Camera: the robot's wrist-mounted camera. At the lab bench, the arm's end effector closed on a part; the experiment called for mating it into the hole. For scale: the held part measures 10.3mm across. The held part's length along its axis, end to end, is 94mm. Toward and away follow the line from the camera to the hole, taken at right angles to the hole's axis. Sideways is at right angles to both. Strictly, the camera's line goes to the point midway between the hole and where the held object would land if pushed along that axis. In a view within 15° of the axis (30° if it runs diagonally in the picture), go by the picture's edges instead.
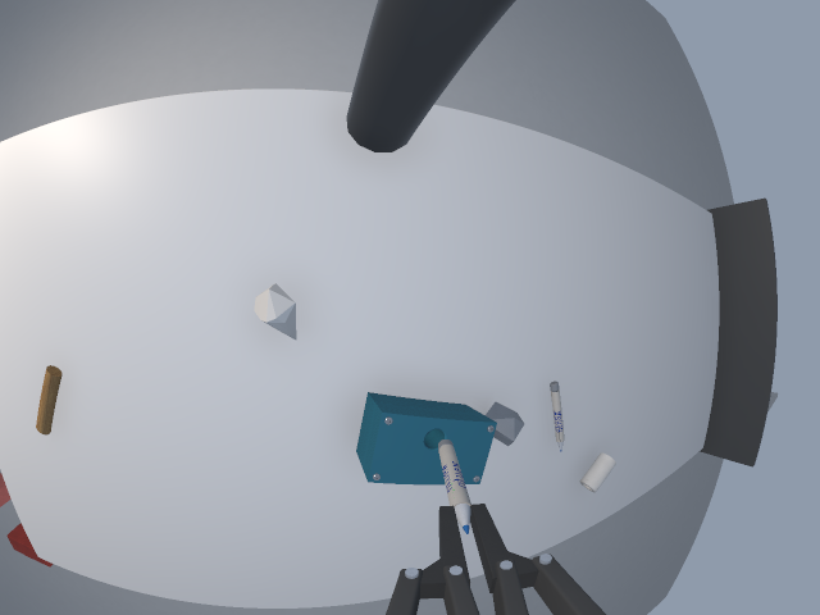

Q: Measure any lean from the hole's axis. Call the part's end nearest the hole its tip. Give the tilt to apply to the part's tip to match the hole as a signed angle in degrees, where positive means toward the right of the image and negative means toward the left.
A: -14°
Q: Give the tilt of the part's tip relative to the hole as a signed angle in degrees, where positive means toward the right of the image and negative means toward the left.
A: +14°
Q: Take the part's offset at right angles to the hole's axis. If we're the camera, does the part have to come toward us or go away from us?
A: away from us
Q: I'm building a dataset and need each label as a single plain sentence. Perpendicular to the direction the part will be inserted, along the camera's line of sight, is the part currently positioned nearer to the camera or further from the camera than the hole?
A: It is positioned nearer to the camera.
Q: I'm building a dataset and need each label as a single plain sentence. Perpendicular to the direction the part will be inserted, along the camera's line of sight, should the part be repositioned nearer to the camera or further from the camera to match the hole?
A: It should be repositioned further from the camera.
